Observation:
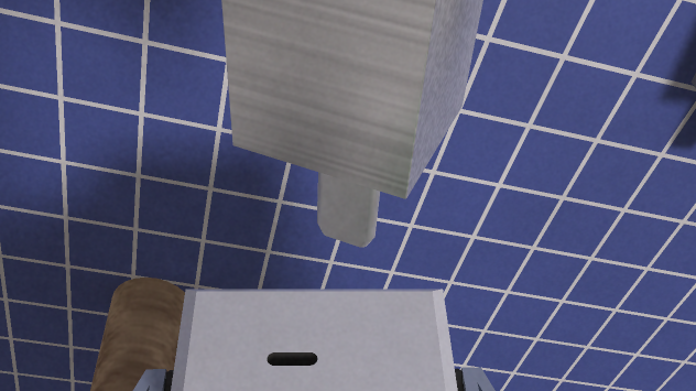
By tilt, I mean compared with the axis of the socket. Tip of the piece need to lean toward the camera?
No
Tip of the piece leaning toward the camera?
Yes
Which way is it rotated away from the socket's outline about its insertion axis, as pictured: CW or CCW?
CW
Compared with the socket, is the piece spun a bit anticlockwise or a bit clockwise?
clockwise
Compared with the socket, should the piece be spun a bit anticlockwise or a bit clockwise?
anticlockwise
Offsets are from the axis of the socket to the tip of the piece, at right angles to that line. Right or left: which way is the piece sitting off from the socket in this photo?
right
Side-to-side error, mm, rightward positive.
6.0 mm
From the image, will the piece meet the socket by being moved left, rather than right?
Yes
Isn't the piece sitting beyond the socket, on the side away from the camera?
No
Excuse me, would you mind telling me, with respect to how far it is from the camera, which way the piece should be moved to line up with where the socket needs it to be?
Farther from the camera
